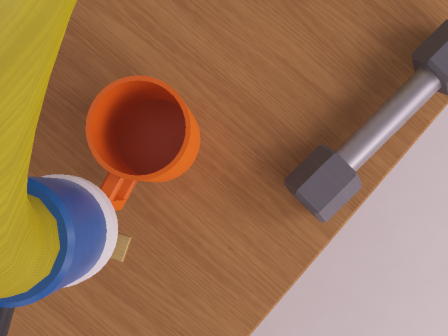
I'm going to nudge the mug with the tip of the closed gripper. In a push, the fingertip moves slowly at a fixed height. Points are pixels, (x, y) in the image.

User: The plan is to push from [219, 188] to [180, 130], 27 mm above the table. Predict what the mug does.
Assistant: It slides, and turns counterclockwise by about 40° (seen from above).
